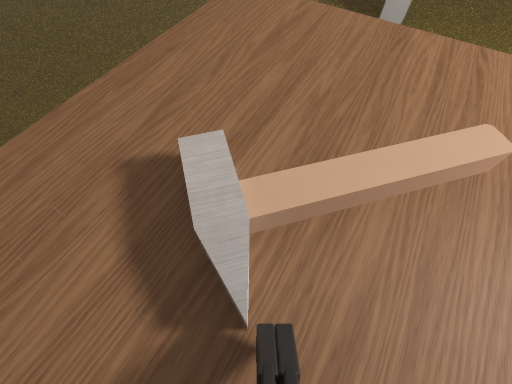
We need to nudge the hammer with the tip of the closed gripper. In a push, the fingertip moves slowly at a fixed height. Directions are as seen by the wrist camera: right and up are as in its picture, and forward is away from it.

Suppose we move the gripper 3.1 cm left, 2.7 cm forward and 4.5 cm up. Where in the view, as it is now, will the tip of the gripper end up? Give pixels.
(213, 227)

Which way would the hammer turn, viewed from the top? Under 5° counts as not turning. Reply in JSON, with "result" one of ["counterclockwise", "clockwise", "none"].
{"result": "clockwise"}

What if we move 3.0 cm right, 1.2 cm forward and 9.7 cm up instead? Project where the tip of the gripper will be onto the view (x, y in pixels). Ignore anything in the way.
(333, 127)

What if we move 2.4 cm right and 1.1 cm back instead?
(334, 350)

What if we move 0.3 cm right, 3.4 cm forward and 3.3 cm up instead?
(275, 246)
